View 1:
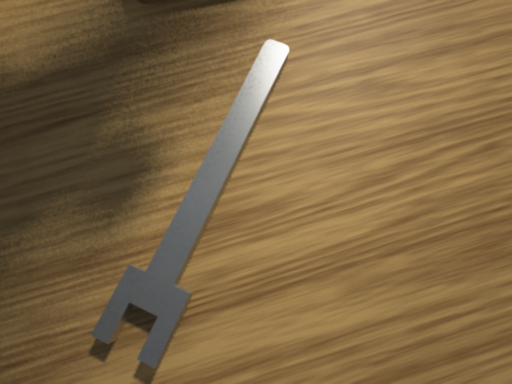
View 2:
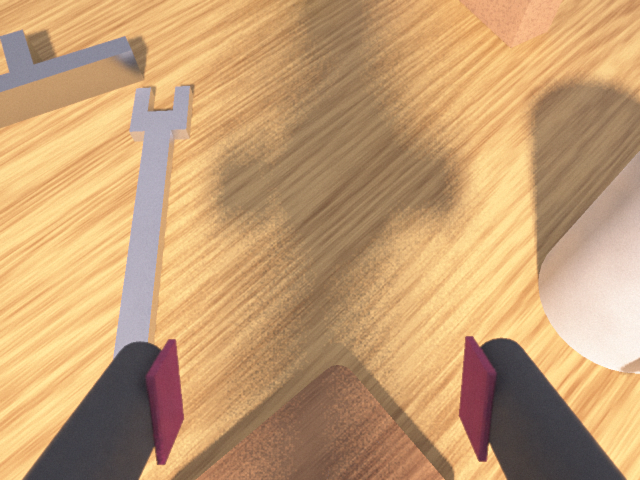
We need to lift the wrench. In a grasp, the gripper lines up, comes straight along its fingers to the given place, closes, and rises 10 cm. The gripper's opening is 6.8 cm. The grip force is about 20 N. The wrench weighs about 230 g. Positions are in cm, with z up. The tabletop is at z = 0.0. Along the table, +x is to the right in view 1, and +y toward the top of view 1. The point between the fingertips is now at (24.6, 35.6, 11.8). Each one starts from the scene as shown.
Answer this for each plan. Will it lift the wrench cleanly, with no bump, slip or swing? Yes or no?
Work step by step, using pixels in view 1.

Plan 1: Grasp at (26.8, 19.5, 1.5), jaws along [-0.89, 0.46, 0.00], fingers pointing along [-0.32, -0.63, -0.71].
Open fingertips: (131, 174) and (250, 235)
Their height above the table: 1.5 cm
Way in: clear.
The fingers overlap it by 0.3 cm from their tips.
Width at the pads: 1.4 cm
Once gripped, the pads press on it about 5° from head-on.
Weight: about 230 g
Center of mass: (204, 193)
The pads can hold that.
Answer: Yes

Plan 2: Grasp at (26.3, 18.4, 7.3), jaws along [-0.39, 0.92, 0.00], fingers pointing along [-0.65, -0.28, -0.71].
Open fingertips: (102, 108) and (167, 304)
Their height above the table: 7.3 cm
Way in: clear.
Between the pads: nothing. They close 7.9 cm short of it.
Answer: No
